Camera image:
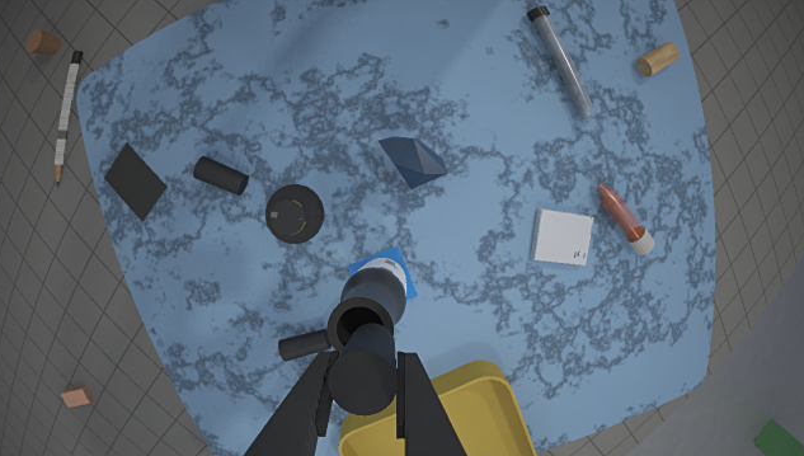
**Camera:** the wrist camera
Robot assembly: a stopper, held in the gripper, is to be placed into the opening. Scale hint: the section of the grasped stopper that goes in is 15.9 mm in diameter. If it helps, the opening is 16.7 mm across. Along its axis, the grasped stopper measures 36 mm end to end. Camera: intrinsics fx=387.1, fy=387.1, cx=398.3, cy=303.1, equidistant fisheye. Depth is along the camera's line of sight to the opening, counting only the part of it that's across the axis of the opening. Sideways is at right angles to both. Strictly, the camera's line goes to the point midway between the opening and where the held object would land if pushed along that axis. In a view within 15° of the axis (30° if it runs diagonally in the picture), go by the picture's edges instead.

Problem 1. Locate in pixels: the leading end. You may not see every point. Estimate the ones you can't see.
(372,345)

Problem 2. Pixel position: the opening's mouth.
(360,330)

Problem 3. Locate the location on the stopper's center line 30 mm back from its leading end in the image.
(364,375)

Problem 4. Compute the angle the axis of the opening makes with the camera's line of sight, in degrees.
15.8 degrees

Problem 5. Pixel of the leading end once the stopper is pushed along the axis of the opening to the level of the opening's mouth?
(373,340)

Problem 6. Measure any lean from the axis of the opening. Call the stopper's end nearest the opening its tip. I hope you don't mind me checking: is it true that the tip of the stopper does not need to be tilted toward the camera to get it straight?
No

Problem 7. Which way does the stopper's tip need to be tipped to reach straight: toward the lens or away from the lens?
Toward the lens, by 1.7°.

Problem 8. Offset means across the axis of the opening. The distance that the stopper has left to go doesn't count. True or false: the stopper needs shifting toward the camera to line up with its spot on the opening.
True

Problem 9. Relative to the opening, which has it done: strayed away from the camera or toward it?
away

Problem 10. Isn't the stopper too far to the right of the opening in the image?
Yes

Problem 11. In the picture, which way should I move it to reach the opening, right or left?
left
